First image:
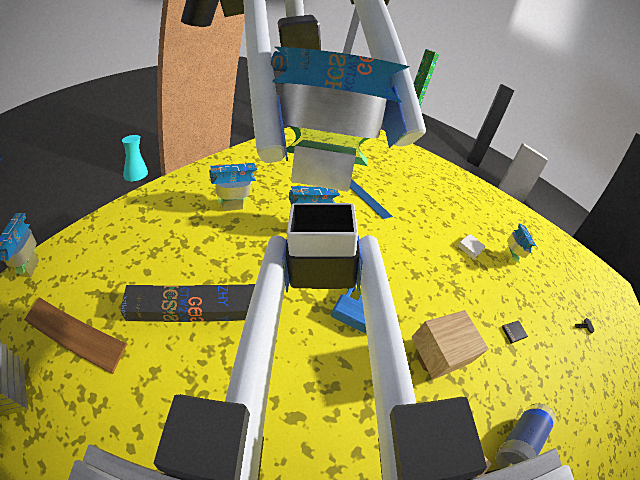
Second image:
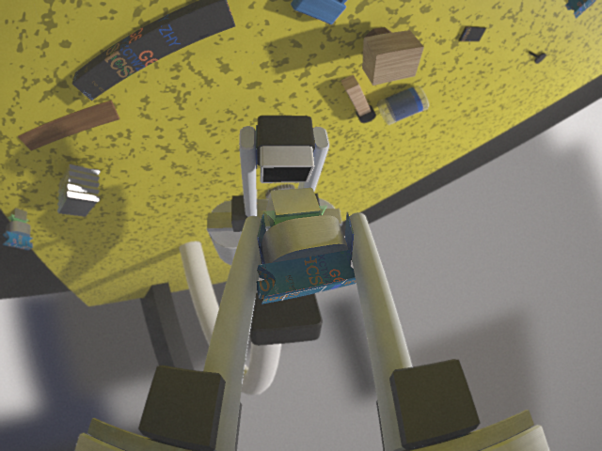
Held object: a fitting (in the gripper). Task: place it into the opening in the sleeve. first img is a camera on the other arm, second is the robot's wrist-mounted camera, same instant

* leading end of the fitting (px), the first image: (322, 181)
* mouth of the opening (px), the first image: (322, 217)
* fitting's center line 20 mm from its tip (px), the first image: (330, 128)
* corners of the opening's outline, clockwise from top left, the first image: (294, 204), (351, 204), (354, 232), (290, 232)
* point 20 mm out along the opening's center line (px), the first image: (321, 172)
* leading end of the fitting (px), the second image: (288, 197)
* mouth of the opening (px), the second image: (286, 175)
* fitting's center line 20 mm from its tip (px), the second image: (299, 233)
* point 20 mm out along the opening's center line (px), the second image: (288, 211)
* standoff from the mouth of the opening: 14.0 mm
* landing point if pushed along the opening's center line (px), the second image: (286, 171)
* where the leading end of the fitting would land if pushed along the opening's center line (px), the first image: (322, 211)

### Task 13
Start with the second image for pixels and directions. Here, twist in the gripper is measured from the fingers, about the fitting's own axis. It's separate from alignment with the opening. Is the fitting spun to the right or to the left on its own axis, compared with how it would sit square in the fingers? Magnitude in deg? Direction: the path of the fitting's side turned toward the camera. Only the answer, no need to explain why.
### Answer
17 deg right

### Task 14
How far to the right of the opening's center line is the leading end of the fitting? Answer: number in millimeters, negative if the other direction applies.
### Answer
0.5

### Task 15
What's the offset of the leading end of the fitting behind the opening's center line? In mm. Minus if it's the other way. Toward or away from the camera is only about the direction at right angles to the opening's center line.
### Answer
-4.0

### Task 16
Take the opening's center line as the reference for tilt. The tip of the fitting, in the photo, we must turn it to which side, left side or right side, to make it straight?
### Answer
right

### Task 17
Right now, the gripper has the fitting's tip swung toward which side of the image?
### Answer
Left

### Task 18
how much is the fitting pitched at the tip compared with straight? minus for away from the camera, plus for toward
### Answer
-12°

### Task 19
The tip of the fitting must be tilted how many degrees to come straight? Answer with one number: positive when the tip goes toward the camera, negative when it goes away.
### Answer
+12°

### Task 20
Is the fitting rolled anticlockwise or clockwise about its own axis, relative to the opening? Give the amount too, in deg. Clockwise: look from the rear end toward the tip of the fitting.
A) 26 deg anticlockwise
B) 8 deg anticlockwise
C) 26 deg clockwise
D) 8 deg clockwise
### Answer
D

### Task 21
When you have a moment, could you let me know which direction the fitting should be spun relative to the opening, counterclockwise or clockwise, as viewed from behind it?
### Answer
Counterclockwise
